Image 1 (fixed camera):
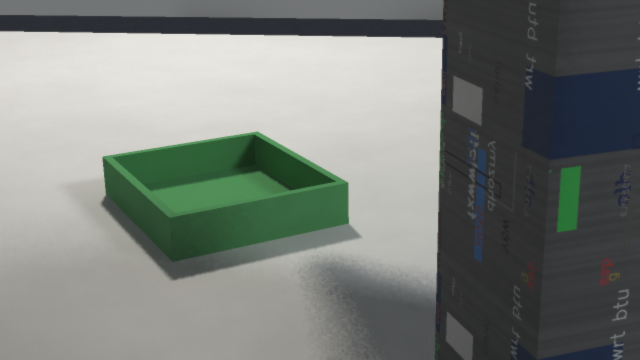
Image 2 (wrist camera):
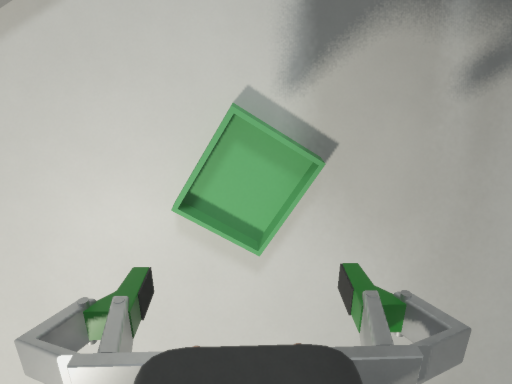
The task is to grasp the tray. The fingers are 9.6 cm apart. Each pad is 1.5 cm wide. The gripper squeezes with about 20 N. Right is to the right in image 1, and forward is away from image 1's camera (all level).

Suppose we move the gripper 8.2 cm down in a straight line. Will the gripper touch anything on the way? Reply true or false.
false
